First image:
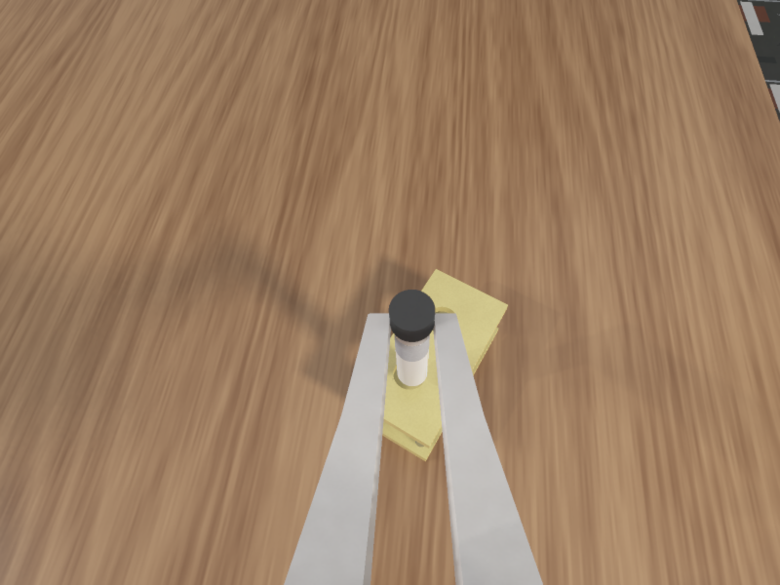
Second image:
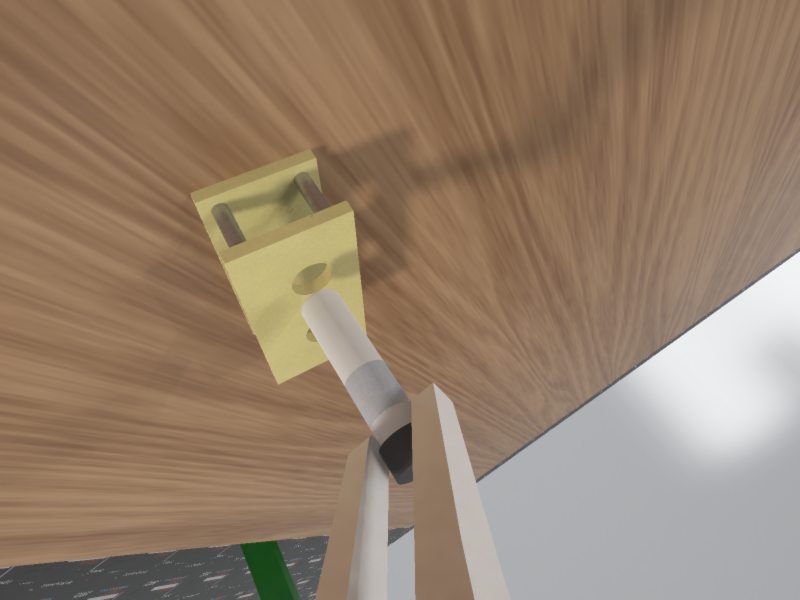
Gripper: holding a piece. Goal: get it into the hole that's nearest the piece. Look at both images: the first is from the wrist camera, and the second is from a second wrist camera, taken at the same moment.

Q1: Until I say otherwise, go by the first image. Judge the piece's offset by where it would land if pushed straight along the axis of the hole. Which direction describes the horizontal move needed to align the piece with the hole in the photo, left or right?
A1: Left

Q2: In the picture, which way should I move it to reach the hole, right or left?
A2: left

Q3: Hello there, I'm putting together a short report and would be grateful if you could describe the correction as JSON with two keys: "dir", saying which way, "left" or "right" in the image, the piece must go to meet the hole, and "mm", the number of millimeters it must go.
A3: {"dir": "left", "mm": 1.0}

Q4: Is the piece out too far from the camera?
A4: No

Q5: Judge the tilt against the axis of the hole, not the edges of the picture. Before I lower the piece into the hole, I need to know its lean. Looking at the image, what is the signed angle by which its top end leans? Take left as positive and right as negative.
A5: 1.9°

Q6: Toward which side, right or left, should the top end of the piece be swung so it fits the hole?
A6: right

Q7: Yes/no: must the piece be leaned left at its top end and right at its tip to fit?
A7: no
